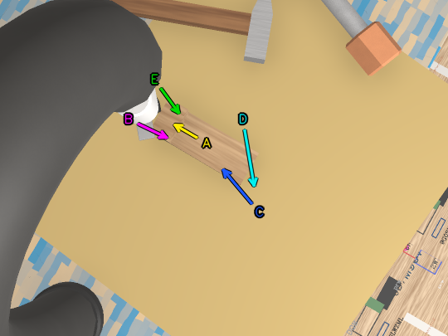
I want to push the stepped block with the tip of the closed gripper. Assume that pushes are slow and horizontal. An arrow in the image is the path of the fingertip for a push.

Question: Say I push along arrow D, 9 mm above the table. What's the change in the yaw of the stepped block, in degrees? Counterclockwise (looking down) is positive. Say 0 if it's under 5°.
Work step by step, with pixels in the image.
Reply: The push goes from (244, 130) to (254, 185).
In the image, it goes mostly down.
The center of mass is at (196, 137).
The push's line passes right of the center of mass.
Pushing down, right of the center of mass, turns it clockwise.
Answer: -22
